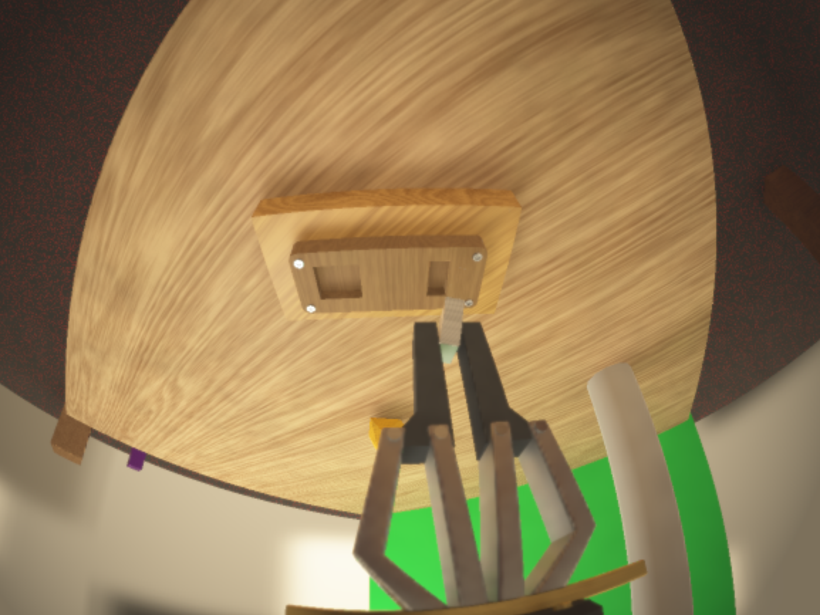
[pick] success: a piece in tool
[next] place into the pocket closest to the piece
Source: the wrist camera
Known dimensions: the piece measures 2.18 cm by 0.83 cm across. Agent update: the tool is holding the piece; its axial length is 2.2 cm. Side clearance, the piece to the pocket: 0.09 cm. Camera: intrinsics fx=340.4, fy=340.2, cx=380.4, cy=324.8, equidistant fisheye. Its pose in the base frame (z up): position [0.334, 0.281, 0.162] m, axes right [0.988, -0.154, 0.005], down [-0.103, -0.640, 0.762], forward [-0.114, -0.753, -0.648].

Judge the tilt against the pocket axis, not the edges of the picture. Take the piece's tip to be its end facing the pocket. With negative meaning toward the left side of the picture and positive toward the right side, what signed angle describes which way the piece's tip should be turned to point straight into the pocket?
-16°
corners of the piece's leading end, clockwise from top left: (446, 296), (464, 299), (456, 321), (439, 318)
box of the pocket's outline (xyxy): [427, 261, 449, 295]
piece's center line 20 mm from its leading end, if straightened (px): (457, 344)
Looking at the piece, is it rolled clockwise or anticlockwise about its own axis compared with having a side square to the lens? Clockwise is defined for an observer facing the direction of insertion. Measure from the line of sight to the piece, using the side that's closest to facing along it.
clockwise
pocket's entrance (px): (438, 279)
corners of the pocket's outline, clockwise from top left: (430, 262), (449, 261), (445, 295), (427, 295)
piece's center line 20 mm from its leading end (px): (446, 349)
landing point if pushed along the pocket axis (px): (443, 272)
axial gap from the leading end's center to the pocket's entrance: 27 mm
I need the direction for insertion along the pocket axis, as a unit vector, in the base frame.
[0.00, 0.00, -1.00]
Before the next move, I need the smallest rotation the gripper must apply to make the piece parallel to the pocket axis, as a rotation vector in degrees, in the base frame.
[-12, 15, 0]
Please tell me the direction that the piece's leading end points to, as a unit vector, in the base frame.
[0.25, 0.21, -0.94]
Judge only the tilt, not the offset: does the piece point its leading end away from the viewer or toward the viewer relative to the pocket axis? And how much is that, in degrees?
toward, 11°
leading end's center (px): (451, 309)
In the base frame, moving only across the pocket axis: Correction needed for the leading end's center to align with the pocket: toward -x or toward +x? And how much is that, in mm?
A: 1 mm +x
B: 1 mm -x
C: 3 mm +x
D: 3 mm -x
D
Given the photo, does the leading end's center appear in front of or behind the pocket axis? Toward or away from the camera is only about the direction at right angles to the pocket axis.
in front
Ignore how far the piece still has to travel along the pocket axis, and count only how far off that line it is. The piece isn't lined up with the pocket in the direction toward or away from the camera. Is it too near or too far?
Too near
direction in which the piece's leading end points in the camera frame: [0.21, -0.88, 0.42]
